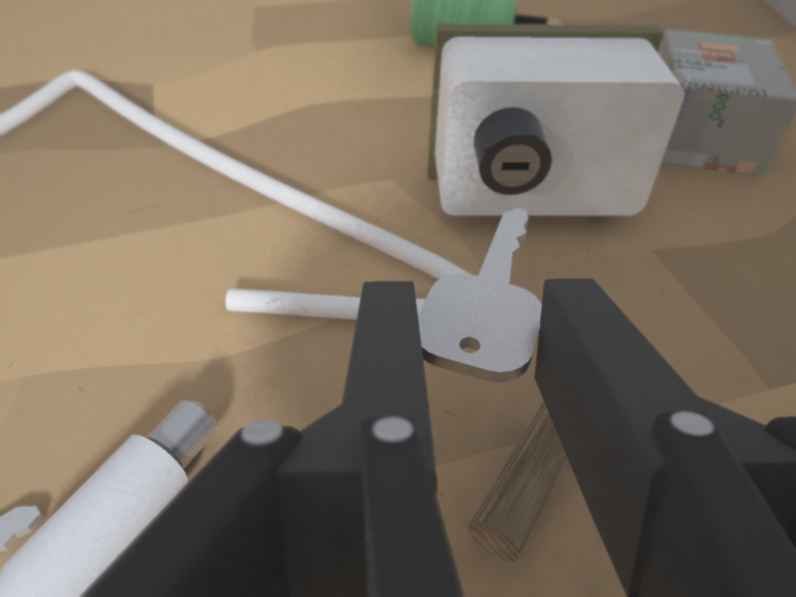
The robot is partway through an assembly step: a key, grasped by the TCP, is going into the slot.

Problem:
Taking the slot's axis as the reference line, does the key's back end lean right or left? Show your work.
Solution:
Tip at (520, 212)
30 mm back along its center line: (488, 298)
If it were straight, that would be at (544, 301)
The difference has a component of 52.8 px left
At about 4.92 px/mm, that's 52.8 / 4.92 = 10.7 mm
Its back end leans asin(10.7 / 30) = 21° that way, so its tip points right
Answer: left

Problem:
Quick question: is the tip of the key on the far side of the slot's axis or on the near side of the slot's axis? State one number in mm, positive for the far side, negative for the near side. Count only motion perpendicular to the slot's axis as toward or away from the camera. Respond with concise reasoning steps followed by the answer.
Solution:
Tip at (520, 212), slot at (515, 166)
Gap along the axis ≈ 25.0 mm
Pushed straight in, it lands at (505, 155)
Its miss has a component of 12.8 px to the near side
Scale that way ≈ 3.13 px/mm
Offset = 12.8 / 3.13 = 4.1 mm
Answer: -4.1

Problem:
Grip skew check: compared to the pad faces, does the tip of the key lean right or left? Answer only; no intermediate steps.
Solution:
right

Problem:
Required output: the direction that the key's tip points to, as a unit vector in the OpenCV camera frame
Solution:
[0.35, -0.68, 0.65]

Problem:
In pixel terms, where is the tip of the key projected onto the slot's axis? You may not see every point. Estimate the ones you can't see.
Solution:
(531, 223)
